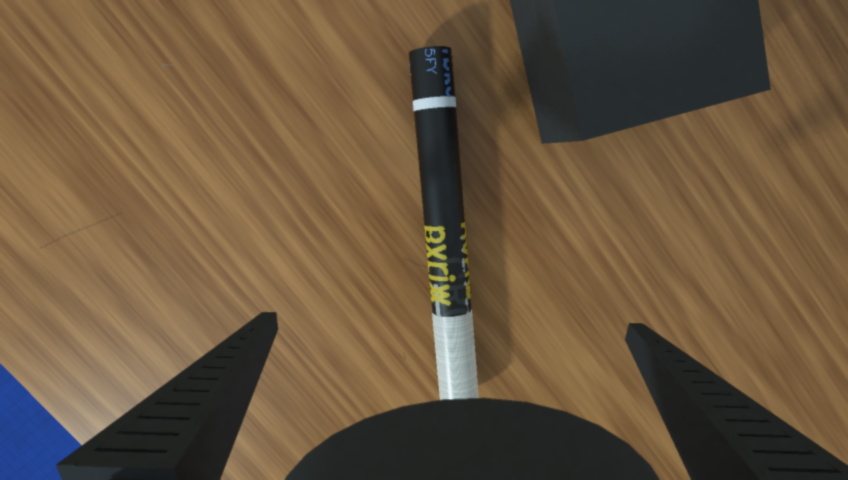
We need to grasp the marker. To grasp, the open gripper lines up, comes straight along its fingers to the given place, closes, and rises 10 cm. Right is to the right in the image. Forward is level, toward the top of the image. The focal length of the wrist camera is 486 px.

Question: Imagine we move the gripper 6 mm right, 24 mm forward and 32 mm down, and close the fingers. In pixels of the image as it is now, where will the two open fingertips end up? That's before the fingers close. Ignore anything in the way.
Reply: [317, 228] and [613, 237]

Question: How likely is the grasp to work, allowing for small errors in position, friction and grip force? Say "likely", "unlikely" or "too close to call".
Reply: unlikely

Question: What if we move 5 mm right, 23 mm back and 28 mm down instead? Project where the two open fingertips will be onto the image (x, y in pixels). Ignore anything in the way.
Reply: [317, 354] and [605, 363]

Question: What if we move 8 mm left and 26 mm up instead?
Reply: [214, 354] and [634, 367]
